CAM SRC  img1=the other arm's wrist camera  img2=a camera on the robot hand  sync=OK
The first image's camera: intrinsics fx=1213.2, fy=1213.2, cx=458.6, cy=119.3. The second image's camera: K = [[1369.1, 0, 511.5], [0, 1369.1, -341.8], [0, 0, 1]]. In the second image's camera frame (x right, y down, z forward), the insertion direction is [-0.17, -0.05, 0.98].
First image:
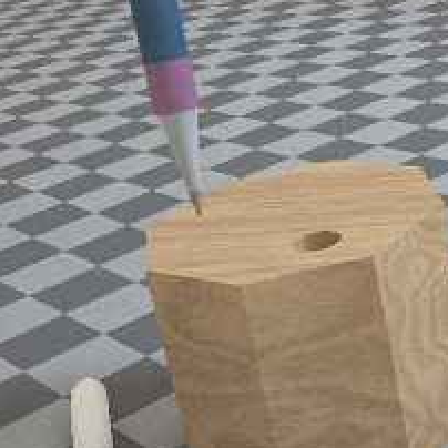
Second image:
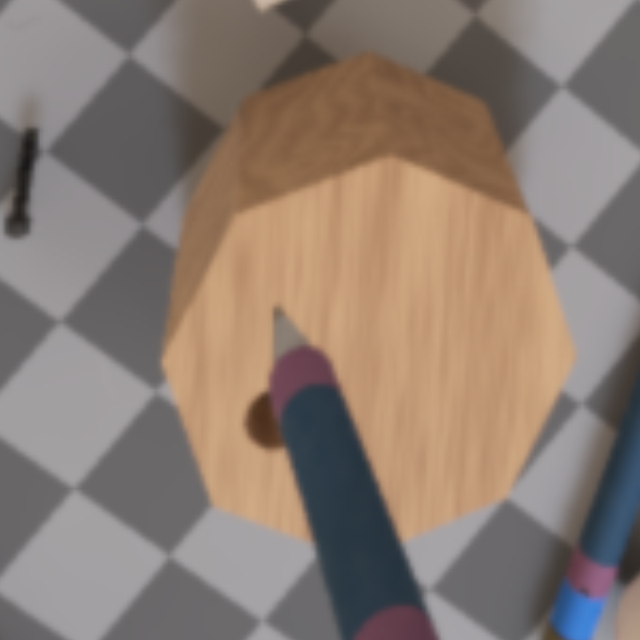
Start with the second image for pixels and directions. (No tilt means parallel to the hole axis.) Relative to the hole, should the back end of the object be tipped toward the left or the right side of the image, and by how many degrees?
Toward the left side, 9 degrees

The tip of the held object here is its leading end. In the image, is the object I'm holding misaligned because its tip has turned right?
No

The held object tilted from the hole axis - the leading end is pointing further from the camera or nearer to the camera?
further

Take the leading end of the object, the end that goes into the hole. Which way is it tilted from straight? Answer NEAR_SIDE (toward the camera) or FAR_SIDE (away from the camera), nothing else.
FAR_SIDE

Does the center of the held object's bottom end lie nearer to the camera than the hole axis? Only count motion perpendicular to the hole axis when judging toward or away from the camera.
yes
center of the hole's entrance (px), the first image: x=316, y=241
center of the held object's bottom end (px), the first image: x=199, y=214
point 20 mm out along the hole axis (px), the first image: x=297, y=146
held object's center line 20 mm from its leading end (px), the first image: x=178, y=116
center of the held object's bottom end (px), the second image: x=277, y=308
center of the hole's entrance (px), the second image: x=276, y=419
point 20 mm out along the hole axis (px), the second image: x=276, y=502
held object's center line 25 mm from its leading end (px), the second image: x=305, y=392
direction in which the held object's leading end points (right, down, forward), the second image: [-0.32, 0.00, 0.95]
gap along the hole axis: 8.1 mm
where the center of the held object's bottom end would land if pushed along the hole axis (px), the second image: x=276, y=281
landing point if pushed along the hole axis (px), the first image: x=208, y=251
